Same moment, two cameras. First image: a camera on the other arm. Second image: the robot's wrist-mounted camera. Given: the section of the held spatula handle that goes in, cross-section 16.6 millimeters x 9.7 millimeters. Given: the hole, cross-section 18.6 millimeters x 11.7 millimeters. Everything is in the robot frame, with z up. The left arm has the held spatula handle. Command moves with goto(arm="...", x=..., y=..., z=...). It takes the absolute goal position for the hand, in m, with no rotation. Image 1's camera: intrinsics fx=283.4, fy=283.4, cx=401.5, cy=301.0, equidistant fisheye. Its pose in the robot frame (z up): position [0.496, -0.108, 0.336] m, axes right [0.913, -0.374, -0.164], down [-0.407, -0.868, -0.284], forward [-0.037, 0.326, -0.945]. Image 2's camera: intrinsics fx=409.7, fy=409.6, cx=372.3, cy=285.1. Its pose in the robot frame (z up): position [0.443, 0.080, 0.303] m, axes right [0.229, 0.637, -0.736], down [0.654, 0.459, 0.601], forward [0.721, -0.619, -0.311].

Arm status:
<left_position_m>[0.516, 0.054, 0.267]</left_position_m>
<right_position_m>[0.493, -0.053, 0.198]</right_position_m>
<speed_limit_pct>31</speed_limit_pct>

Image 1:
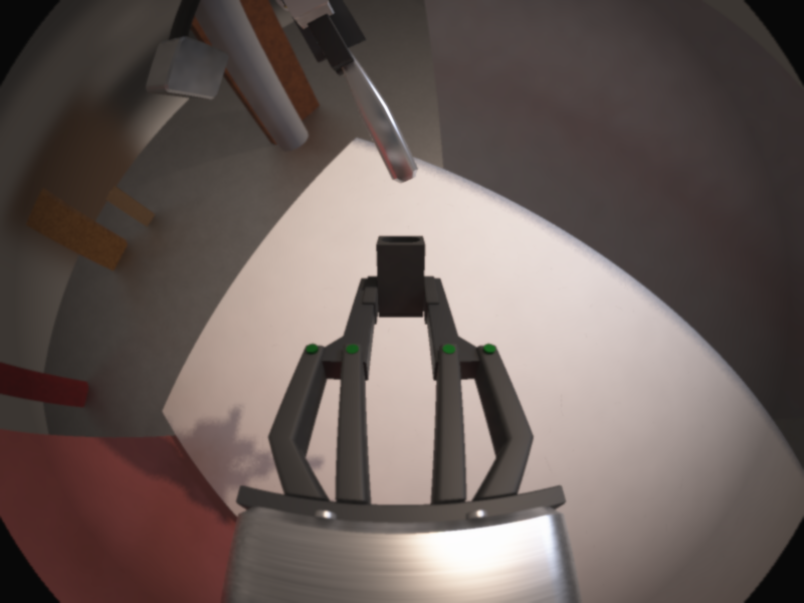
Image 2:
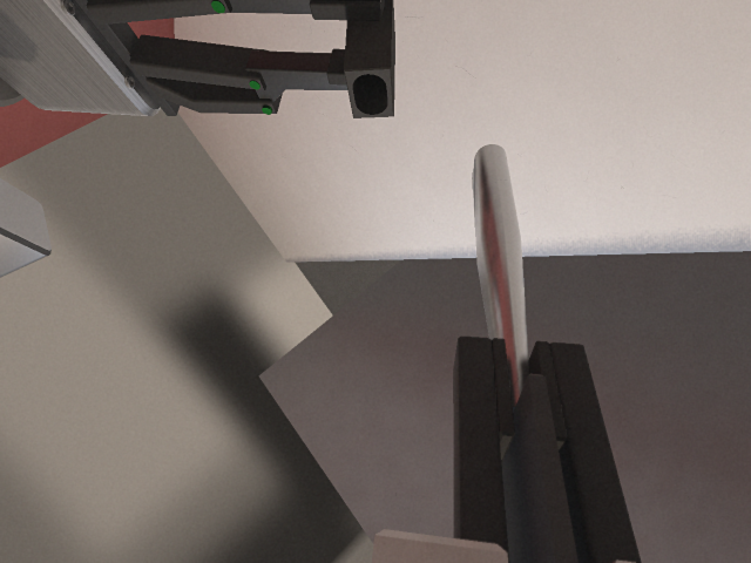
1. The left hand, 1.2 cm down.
goto(arm="left", x=0.516, y=0.054, z=0.255)
